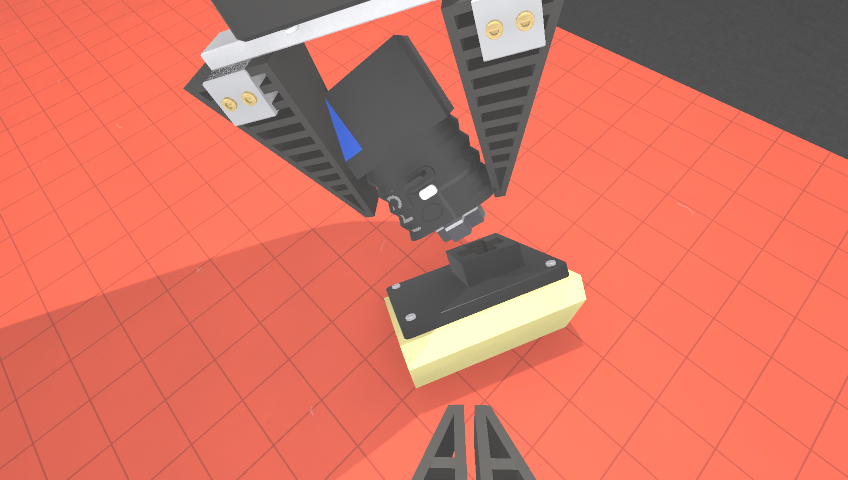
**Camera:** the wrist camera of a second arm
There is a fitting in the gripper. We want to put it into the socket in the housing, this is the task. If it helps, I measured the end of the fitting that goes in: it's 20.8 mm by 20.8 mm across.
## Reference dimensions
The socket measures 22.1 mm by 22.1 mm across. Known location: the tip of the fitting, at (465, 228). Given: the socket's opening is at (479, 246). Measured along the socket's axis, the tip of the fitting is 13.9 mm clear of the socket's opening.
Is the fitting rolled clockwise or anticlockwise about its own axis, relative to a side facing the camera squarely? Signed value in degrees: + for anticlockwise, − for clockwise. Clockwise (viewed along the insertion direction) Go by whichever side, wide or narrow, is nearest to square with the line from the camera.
-18
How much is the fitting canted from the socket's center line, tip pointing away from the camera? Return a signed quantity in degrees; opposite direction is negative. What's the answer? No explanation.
5
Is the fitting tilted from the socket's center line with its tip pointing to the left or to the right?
Right
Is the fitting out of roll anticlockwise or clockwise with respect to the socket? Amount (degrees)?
Clockwise, 27°
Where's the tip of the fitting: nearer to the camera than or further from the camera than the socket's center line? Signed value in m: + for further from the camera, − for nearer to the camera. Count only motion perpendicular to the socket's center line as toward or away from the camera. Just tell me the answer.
-0.013
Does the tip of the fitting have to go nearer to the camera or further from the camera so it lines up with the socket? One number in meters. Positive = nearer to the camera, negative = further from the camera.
-0.013
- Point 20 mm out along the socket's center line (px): (468, 207)
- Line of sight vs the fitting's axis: 73°
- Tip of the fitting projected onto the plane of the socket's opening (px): (474, 257)
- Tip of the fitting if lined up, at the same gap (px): (472, 219)
